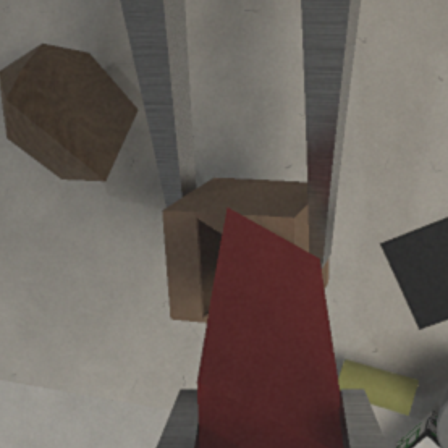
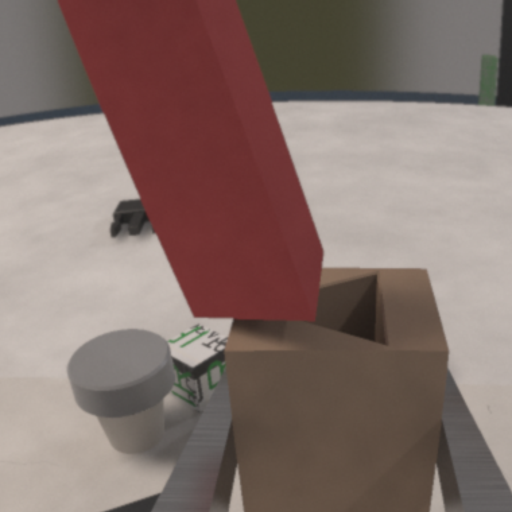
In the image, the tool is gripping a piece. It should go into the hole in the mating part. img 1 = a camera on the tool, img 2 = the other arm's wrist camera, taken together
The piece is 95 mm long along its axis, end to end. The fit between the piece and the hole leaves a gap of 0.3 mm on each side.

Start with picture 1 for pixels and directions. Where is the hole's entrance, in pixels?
[228, 271]
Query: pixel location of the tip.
[258, 257]
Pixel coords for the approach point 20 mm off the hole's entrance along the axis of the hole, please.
[202, 296]
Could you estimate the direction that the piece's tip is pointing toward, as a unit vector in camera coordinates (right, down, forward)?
[0.00, -0.54, 0.84]
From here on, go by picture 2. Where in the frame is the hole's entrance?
[336, 304]
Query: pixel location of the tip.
[276, 294]
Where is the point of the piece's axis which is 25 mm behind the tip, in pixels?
[227, 167]
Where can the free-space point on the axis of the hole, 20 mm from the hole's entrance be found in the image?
[336, 206]
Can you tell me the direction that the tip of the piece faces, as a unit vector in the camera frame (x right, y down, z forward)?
[0.29, 0.78, 0.55]
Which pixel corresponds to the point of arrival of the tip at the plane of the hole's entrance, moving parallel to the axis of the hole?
[277, 321]
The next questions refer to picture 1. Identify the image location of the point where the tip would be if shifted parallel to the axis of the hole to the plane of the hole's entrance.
[264, 251]
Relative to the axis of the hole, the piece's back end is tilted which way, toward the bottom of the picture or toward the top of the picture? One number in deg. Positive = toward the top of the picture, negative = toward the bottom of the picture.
-0.8
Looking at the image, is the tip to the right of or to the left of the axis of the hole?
Right
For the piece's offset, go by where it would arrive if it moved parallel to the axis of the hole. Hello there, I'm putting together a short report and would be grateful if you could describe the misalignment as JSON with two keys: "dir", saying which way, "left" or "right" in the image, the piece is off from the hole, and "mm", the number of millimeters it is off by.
{"dir": "right", "mm": 11}
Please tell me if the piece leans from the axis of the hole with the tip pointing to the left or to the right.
Left
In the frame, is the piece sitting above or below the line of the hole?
Above
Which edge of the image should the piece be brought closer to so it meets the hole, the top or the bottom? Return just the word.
bottom
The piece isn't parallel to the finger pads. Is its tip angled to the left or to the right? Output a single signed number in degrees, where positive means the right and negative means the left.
0.0
